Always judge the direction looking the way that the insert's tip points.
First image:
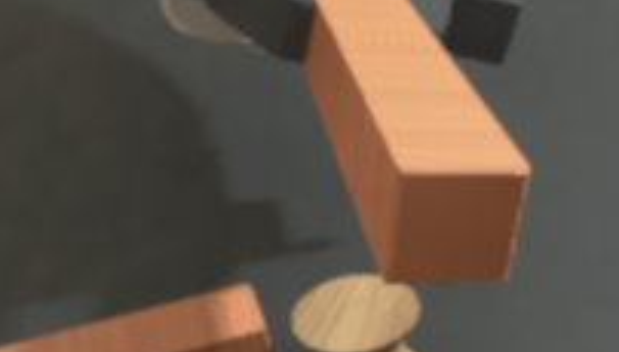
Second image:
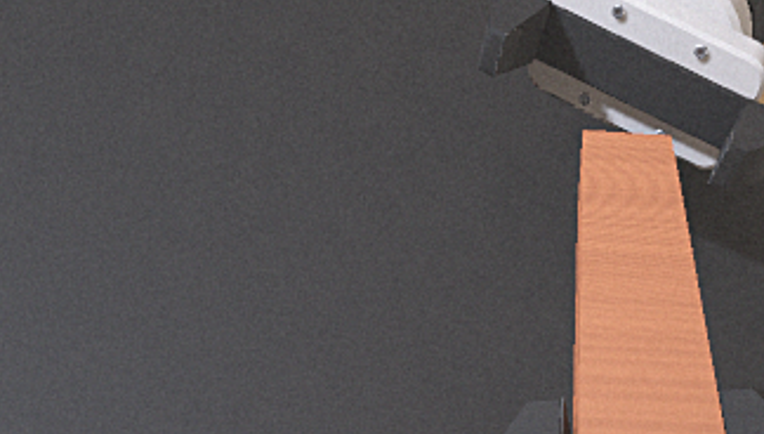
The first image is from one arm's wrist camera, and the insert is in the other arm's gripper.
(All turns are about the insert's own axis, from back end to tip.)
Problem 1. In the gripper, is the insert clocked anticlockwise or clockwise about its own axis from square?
clockwise
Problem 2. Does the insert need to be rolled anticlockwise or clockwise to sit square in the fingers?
anticlockwise
